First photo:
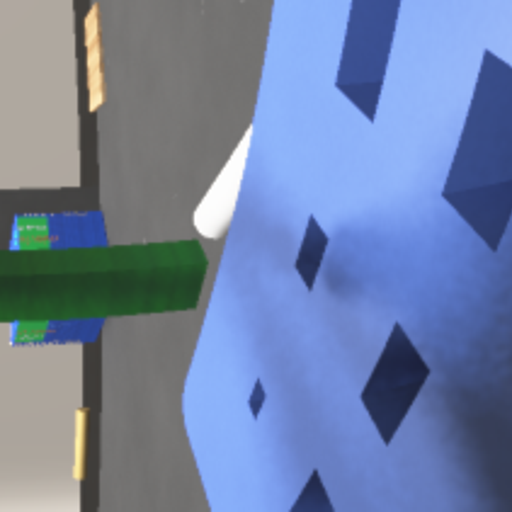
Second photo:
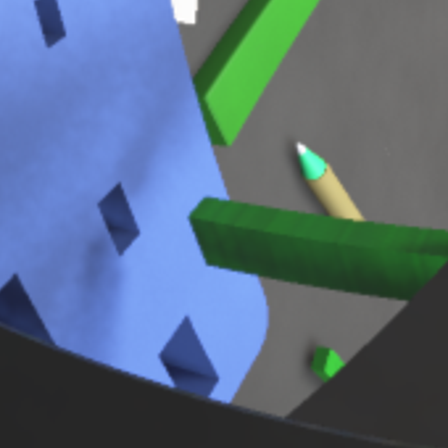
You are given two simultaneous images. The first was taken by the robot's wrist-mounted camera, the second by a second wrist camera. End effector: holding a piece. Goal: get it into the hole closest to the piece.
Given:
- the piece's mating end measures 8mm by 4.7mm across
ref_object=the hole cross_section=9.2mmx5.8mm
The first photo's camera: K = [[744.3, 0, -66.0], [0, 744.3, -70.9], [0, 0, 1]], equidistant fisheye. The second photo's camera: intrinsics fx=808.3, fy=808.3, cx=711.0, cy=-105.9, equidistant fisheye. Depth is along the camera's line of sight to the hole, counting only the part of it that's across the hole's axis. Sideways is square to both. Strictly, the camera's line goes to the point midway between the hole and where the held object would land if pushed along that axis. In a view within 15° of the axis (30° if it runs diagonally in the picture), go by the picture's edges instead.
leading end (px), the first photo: (197, 274)
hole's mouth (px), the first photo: (310, 253)
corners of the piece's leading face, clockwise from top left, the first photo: (198, 239), (208, 262), (196, 308), (186, 285)
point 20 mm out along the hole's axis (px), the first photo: (168, 270)
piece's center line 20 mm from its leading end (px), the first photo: (40, 285)
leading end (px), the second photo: (205, 230)
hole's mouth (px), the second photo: (119, 219)
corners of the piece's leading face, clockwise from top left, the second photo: (204, 195), (222, 244), (206, 265), (187, 216)
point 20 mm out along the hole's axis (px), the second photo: (232, 244)
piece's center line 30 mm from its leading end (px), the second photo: (414, 264)
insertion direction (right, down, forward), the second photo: [-1.00, 0.00, 0.00]
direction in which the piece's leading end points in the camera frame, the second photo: [-1.00, 0.00, 0.00]
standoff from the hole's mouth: 16 mm
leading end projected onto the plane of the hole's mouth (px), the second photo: (117, 210)
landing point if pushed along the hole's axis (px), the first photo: (307, 259)

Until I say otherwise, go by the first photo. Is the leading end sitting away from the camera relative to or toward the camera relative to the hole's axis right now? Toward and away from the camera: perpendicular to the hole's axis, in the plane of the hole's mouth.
away

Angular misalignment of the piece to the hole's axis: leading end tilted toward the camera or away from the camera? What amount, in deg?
0 degrees
